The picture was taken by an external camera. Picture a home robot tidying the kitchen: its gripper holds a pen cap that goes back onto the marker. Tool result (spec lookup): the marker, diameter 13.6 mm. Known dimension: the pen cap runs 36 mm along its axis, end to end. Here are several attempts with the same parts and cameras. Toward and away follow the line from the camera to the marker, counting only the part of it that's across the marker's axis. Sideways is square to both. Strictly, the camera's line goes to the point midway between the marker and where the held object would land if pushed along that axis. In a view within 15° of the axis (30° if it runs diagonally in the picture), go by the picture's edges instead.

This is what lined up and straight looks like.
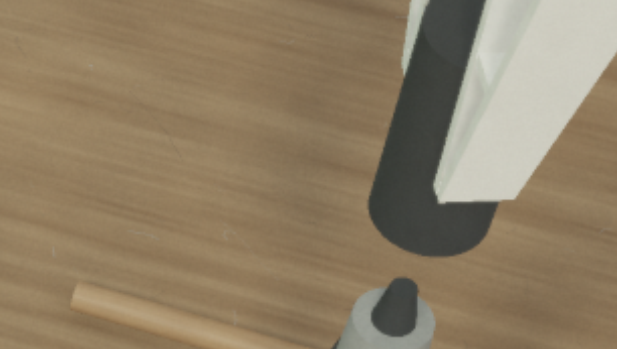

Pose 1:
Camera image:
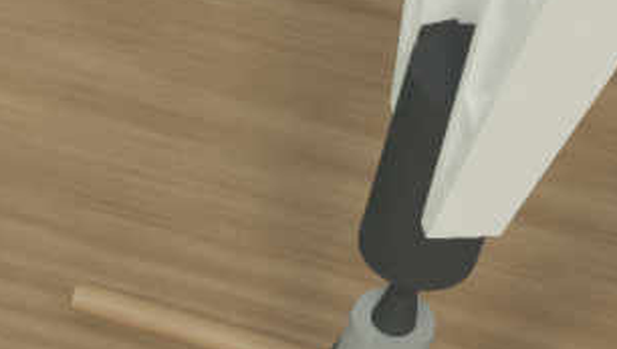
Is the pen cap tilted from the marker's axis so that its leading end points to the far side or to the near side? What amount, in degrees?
0°

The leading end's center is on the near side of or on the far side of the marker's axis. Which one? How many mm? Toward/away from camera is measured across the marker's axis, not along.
0 mm
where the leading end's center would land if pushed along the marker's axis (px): (403, 286)

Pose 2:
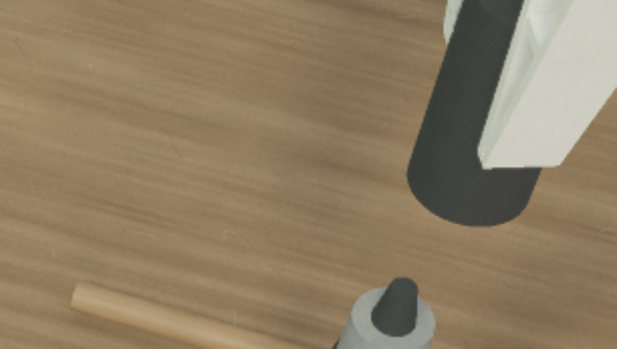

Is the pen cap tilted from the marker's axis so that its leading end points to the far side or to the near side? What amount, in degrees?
2° to the near side

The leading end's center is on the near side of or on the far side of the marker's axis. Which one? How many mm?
2 mm to the far side
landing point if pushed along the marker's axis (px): (432, 284)

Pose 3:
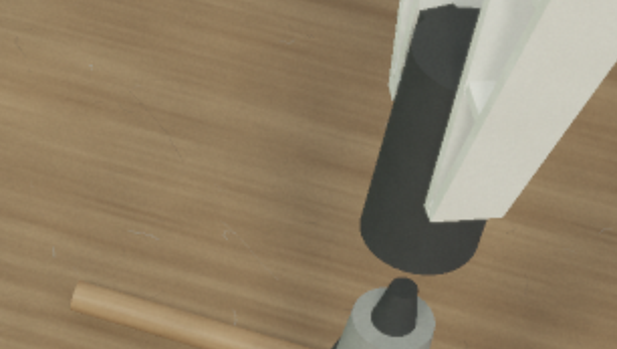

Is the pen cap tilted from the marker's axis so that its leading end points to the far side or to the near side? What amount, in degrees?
1° to the near side

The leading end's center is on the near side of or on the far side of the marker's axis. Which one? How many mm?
4 mm to the far side
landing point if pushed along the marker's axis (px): (407, 267)

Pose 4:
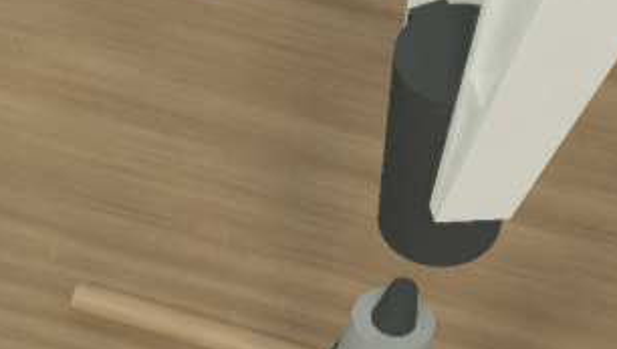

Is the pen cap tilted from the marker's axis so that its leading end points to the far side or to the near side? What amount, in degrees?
7° to the far side

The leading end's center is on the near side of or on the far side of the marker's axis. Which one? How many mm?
1 mm to the far side
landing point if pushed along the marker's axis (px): (416, 285)

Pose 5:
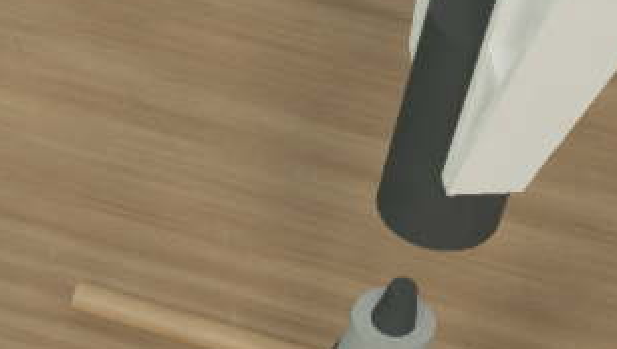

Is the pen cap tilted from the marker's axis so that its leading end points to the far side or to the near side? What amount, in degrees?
3° to the near side

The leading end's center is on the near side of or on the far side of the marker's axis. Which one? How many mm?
2 mm to the near side
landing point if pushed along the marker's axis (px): (407, 299)

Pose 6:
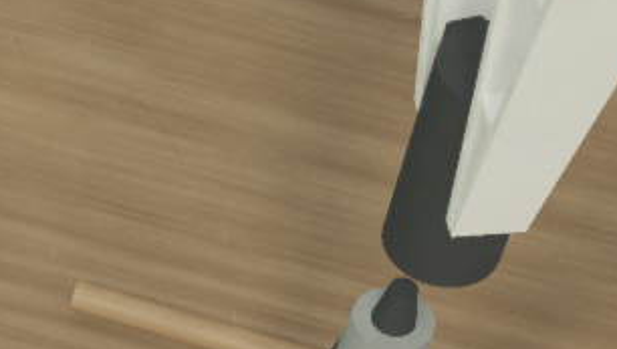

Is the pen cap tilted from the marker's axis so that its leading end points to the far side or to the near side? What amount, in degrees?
0°

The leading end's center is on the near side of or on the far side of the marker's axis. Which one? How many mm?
2 mm to the far side
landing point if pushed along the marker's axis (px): (426, 285)

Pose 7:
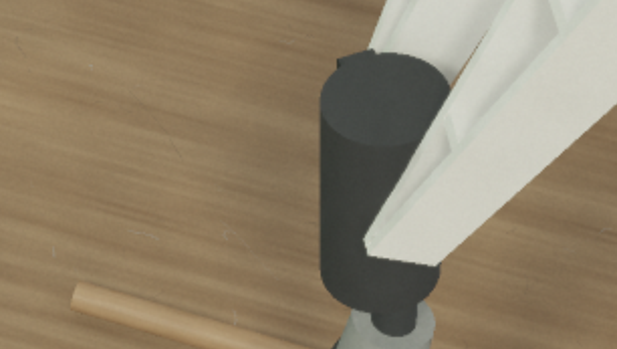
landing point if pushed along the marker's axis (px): (374, 287)
